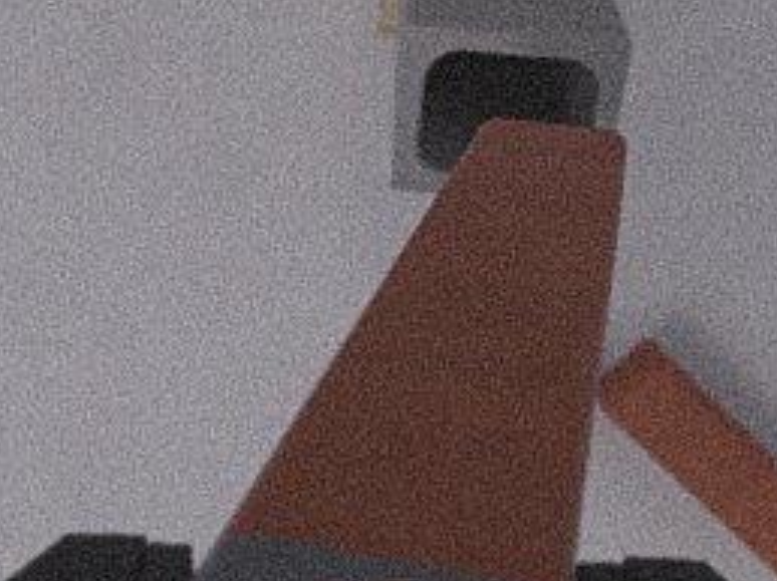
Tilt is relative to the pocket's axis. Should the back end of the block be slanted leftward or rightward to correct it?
It should be slanted rightward.

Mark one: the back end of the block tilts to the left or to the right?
left

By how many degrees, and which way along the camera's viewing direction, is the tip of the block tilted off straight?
16° away from the camera

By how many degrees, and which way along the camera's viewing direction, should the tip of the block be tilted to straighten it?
16° toward the camera

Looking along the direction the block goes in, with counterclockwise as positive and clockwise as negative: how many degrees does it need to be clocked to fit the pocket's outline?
-4°

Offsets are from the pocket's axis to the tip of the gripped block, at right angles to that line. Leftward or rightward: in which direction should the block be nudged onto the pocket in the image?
Leftward

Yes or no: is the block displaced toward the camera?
No

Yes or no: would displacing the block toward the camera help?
Yes
